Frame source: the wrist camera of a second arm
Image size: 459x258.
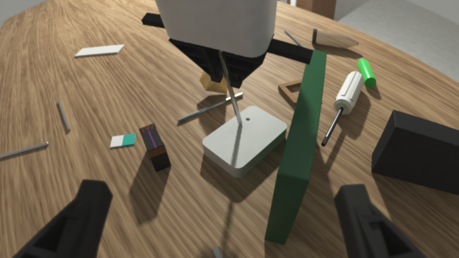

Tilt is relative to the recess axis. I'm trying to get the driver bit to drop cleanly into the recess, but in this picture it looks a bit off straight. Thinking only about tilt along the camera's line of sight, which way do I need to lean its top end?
Away from the camera
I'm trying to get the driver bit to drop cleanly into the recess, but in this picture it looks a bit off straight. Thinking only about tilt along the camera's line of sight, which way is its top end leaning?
Toward the camera
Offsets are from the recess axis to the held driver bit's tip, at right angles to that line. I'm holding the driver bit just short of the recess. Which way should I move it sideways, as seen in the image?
Right.
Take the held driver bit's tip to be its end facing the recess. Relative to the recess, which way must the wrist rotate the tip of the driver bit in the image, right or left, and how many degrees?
Left, 11 degrees
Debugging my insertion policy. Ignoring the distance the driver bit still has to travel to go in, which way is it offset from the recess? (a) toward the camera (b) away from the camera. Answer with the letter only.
a
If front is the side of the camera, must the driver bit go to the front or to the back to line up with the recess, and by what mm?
To the back, 8 mm.
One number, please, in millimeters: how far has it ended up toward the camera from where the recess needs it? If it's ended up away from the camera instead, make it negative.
+8 mm
